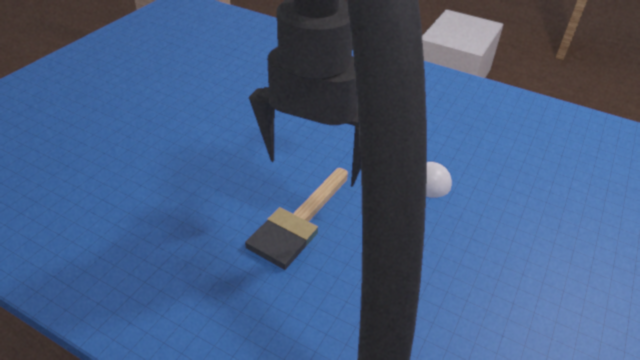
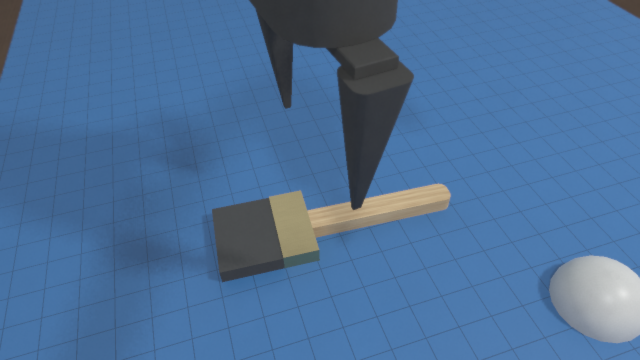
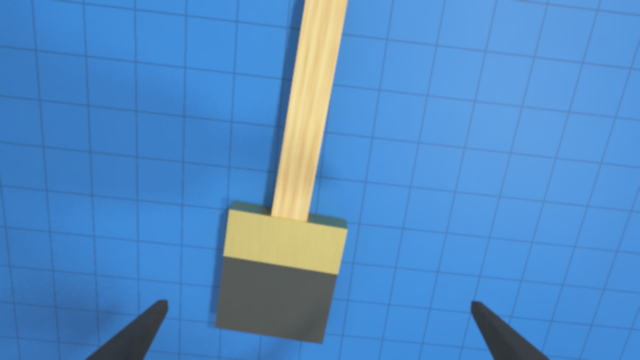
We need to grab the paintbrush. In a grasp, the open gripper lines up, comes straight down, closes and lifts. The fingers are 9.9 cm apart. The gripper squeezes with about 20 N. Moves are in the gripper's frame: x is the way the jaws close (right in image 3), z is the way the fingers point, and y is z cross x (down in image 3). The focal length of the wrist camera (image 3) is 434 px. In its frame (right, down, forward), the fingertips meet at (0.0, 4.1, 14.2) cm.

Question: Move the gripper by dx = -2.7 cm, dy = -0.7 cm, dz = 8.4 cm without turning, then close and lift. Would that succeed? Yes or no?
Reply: Yes

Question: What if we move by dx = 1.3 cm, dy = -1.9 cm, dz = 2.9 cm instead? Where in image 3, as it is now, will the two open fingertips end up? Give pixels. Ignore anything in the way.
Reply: (223, 217) and (485, 218)

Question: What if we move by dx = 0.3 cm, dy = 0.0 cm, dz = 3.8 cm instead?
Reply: (206, 251) and (447, 252)

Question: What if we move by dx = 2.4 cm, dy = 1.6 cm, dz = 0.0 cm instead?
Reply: (242, 345) and (535, 347)

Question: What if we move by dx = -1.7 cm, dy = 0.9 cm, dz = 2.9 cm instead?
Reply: (152, 283) and (401, 284)

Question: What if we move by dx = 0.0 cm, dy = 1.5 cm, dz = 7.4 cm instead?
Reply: (221, 247) and (419, 248)

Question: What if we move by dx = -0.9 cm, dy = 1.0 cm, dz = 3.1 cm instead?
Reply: (174, 282) and (420, 283)
